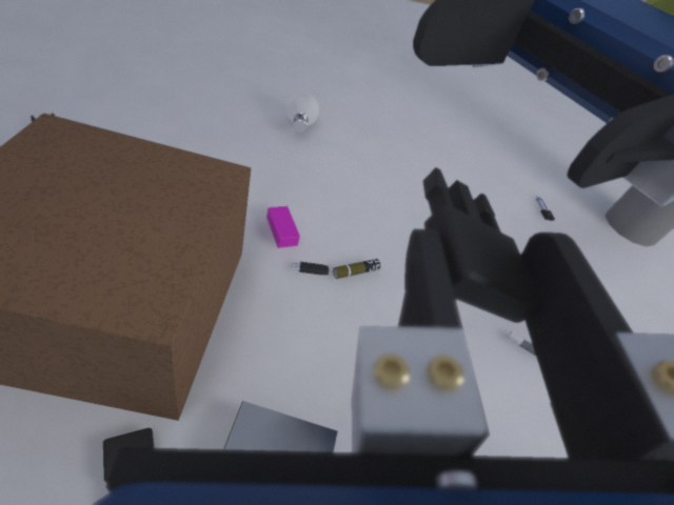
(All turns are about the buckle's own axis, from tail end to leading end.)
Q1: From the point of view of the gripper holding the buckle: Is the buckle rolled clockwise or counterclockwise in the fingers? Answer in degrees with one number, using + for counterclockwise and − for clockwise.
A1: -30.7
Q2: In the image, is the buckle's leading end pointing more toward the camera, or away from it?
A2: away
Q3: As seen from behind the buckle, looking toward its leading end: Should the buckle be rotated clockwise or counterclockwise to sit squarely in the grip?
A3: counterclockwise
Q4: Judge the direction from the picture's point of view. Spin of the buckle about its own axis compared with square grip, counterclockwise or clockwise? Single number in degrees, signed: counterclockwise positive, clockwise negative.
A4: -30.7
